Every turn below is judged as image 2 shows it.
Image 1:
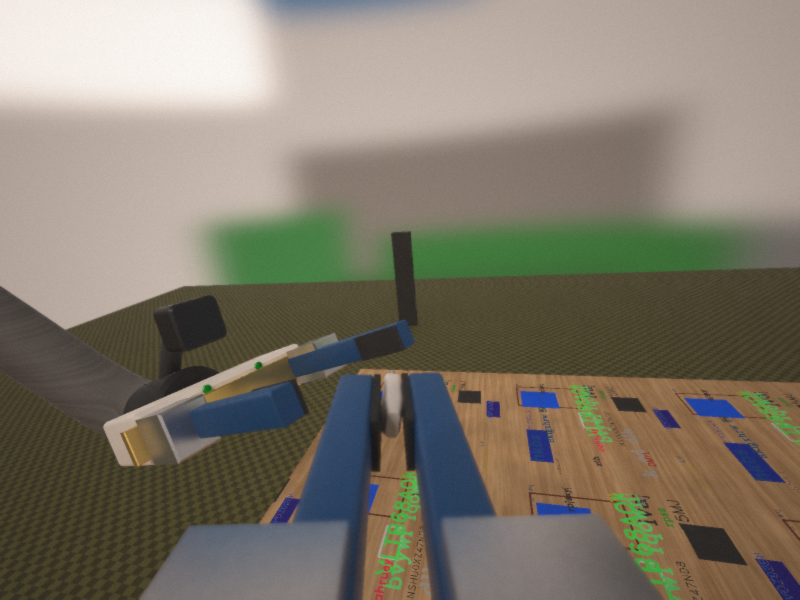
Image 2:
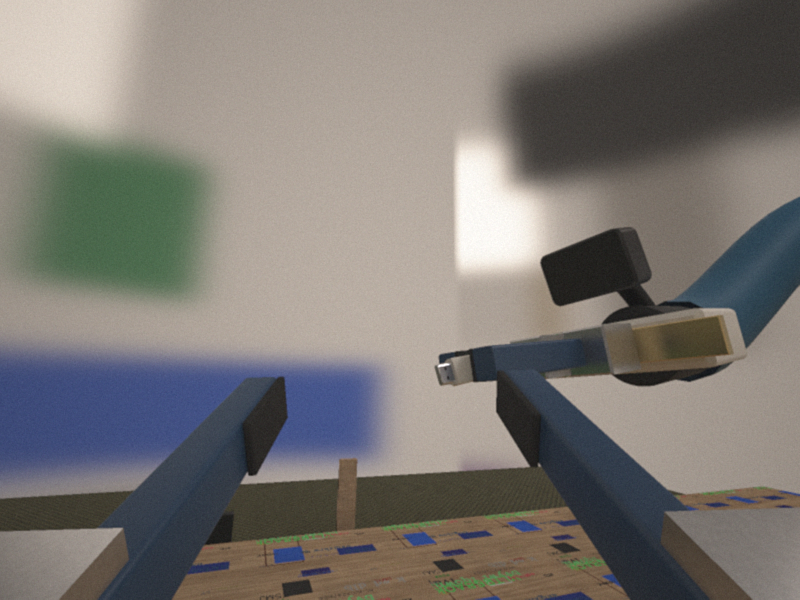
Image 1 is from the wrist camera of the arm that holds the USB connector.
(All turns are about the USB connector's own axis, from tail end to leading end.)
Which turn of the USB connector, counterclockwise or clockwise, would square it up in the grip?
clockwise
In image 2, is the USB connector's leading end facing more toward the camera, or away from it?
toward
